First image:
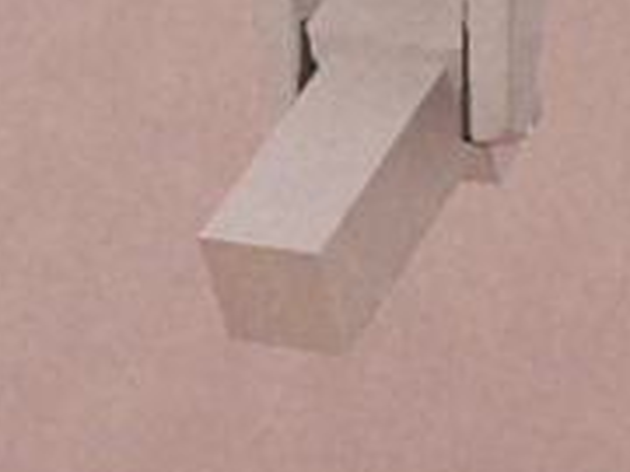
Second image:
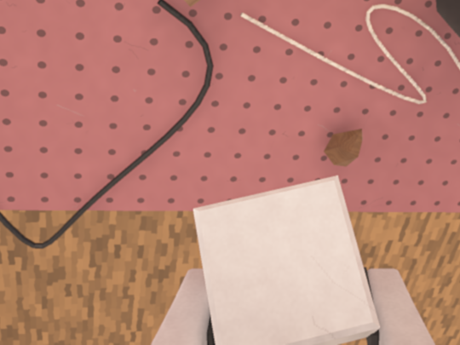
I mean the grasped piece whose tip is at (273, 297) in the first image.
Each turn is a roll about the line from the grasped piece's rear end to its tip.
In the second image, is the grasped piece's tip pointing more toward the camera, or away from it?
Away

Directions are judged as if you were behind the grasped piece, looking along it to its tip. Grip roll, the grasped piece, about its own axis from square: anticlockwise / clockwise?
Anticlockwise

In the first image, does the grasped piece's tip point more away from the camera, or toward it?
Toward
